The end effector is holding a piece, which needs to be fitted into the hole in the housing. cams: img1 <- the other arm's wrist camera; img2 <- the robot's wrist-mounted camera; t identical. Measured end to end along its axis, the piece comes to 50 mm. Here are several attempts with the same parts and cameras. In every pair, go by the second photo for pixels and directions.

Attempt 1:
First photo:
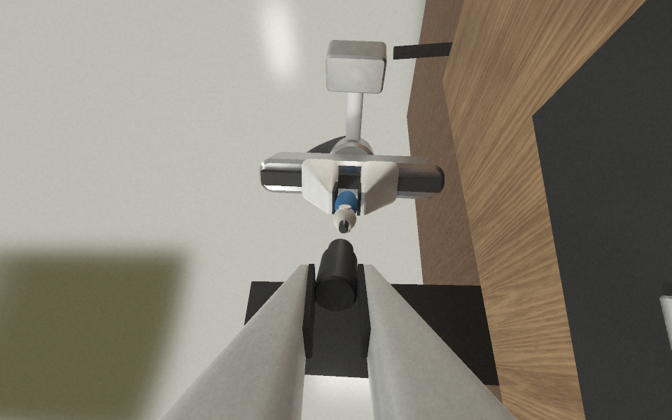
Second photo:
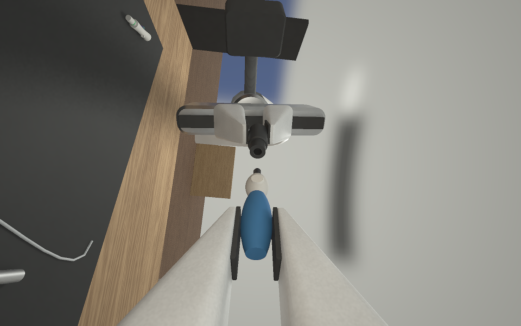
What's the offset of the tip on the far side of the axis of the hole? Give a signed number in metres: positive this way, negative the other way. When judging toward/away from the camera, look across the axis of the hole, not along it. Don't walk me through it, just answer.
0.0000
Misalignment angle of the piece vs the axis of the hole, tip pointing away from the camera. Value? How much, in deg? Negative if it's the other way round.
0
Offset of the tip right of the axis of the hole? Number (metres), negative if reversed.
0.0000
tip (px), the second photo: [257, 170]
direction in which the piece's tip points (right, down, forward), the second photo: [0.00, -0.57, 0.82]
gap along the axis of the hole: 0.0191 m

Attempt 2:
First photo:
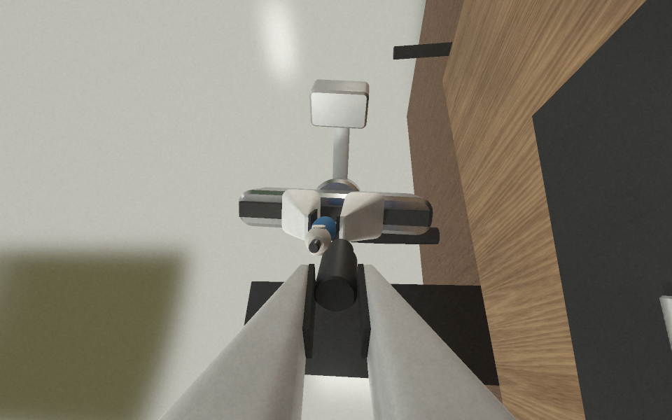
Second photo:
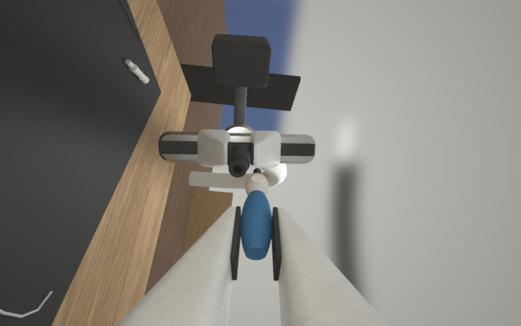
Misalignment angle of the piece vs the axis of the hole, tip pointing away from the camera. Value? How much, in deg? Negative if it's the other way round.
-12
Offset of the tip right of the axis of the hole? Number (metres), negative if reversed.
0.0107
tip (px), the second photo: [257, 170]
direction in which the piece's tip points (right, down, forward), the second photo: [0.00, -0.57, 0.82]
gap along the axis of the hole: 0.0005 m

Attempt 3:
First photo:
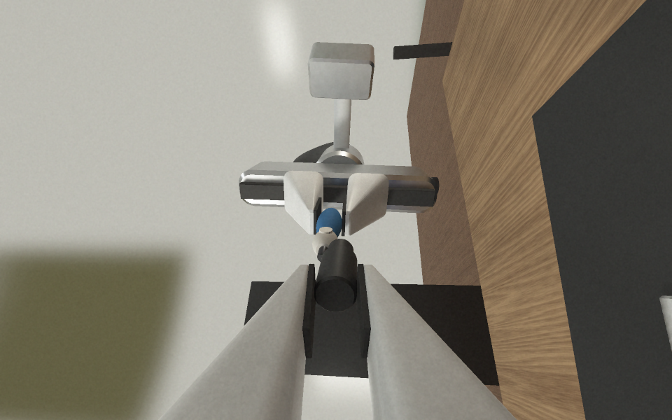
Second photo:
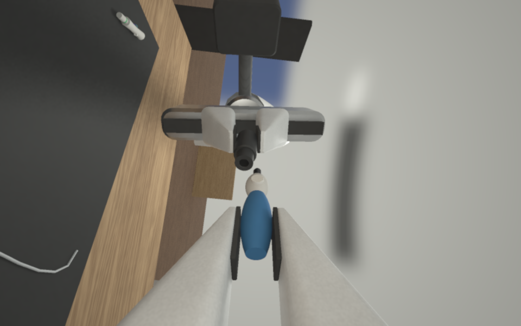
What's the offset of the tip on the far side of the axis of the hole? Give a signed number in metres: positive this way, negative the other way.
0.0038
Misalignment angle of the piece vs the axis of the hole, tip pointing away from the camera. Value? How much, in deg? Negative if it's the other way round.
0
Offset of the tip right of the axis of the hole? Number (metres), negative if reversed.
0.0075
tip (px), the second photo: [257, 170]
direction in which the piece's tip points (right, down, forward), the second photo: [0.00, -0.57, 0.82]
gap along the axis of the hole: 0.0002 m
